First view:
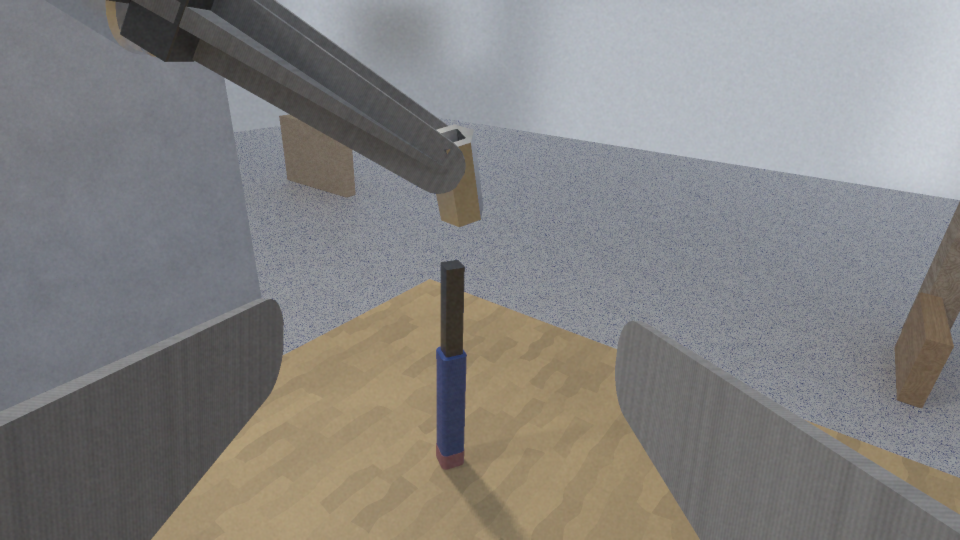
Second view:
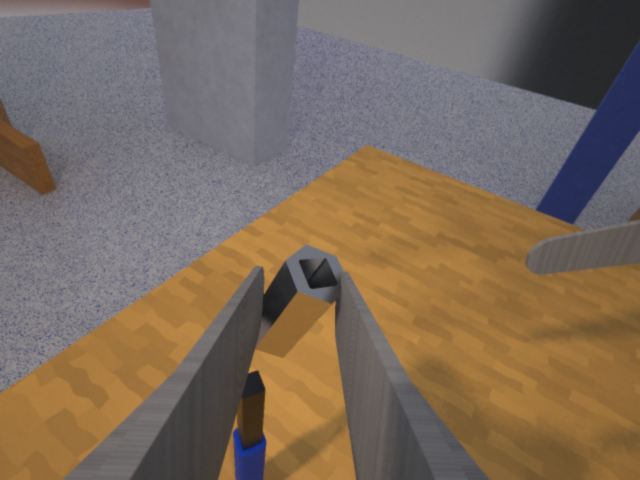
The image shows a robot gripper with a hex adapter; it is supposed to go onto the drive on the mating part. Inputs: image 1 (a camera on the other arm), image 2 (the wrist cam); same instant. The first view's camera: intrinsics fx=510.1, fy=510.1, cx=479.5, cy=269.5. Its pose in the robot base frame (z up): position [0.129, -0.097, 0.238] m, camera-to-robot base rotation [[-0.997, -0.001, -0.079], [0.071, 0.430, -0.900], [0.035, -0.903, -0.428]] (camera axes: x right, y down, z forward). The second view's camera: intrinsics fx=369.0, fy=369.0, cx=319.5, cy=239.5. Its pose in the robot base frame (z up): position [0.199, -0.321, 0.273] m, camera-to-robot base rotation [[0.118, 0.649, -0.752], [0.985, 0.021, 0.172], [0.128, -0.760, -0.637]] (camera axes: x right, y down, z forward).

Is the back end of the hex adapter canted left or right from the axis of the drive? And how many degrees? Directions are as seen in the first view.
left, 9°
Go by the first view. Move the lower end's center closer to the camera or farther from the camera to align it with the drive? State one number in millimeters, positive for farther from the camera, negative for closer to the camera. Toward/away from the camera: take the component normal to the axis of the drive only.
+8
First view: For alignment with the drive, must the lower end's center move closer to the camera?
no
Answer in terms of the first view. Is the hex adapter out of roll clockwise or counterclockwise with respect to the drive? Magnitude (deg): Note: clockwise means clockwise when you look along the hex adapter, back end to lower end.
0°
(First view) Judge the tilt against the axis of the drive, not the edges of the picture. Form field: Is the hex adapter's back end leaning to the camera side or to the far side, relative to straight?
The back end leans 17° to the camera side.
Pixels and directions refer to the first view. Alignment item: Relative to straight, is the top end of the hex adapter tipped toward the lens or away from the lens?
The top end is tipped 17° toward the lens.
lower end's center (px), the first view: (462, 213)
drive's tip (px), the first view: (452, 264)
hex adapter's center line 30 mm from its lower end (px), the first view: (453, 154)
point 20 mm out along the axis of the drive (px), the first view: (453, 225)
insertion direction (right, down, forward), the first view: [-0.03, 0.90, 0.43]
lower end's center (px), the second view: (273, 331)
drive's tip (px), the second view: (250, 384)
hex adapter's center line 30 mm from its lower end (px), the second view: (307, 287)
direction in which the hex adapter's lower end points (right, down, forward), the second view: [-0.42, 0.61, 0.67]
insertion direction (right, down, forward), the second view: [-0.13, 0.76, 0.64]
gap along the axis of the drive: 29 mm
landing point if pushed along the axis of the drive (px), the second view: (270, 373)
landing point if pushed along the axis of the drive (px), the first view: (461, 271)
